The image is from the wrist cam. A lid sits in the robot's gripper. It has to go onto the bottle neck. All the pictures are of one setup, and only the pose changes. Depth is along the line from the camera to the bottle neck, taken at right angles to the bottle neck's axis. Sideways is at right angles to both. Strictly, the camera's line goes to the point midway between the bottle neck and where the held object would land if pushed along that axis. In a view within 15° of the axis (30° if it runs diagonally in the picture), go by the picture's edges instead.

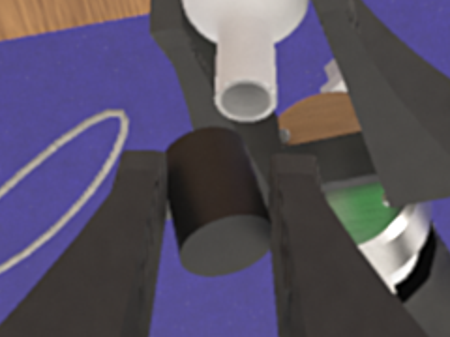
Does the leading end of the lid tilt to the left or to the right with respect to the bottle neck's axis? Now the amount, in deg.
left, 15°

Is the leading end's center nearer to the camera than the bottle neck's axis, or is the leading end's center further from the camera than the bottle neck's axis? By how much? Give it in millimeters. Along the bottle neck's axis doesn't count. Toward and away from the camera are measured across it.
further, 4.7 mm
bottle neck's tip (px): (245, 101)

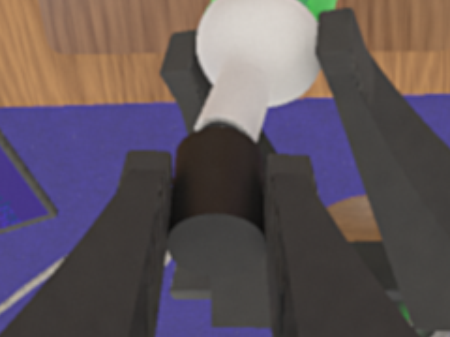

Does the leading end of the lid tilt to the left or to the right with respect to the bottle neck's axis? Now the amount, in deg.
left, 15°

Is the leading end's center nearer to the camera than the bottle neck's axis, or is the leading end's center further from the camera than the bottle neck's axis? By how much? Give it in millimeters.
further, 0.4 mm
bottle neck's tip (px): (223, 142)

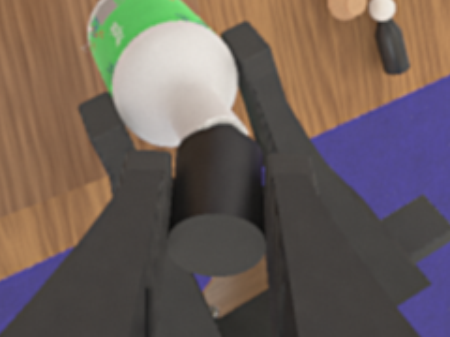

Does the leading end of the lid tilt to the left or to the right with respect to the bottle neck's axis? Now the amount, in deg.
right, 27°
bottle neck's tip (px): (220, 146)

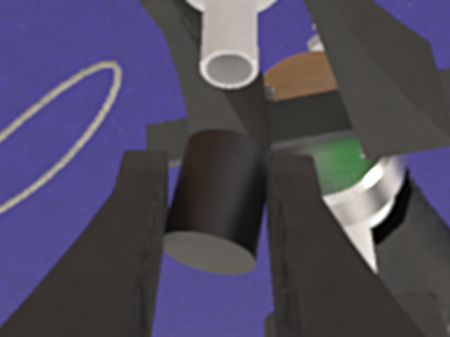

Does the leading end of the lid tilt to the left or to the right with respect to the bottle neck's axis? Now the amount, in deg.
right, 11°

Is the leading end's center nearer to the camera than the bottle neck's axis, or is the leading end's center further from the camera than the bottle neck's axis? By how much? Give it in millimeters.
nearer, 1.6 mm
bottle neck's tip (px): (229, 69)

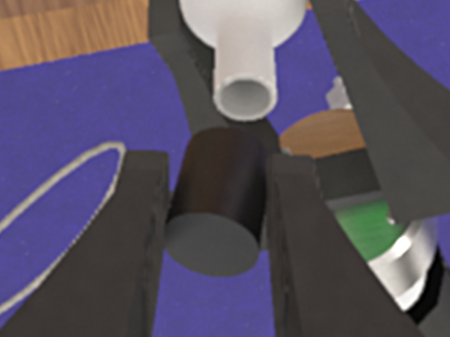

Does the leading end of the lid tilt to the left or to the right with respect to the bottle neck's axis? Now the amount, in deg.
right, 9°

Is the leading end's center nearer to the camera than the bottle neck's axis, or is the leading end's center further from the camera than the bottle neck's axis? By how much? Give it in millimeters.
further, 7.2 mm
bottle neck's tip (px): (245, 98)

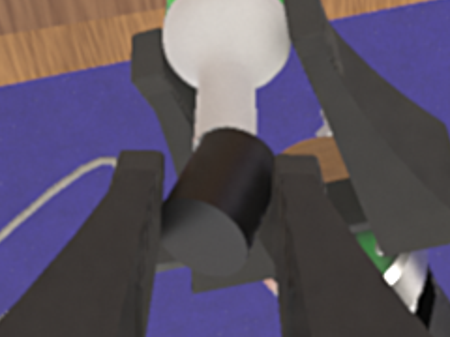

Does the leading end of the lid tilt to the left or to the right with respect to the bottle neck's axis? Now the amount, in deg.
right, 20°

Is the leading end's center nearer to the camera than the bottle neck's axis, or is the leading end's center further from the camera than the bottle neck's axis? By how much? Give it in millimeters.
nearer, 0.2 mm
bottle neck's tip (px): (225, 148)

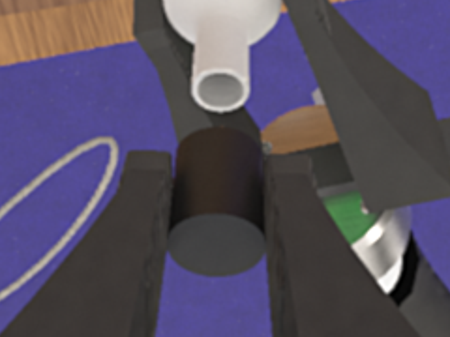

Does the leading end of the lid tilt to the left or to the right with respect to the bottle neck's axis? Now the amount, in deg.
0°

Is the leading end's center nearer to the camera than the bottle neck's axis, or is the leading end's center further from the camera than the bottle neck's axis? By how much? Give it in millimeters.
0.0 mm
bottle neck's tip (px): (220, 90)

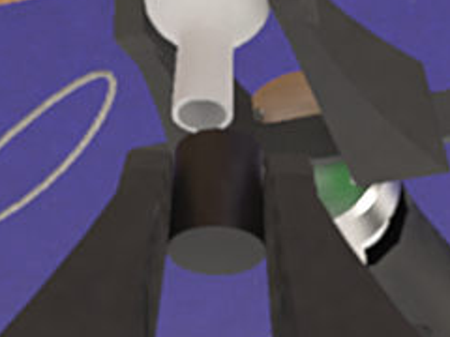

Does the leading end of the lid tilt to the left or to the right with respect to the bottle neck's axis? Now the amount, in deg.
0°

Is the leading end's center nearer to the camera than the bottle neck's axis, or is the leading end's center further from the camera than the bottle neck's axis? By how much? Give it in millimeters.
nearer, 2.6 mm
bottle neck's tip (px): (202, 115)
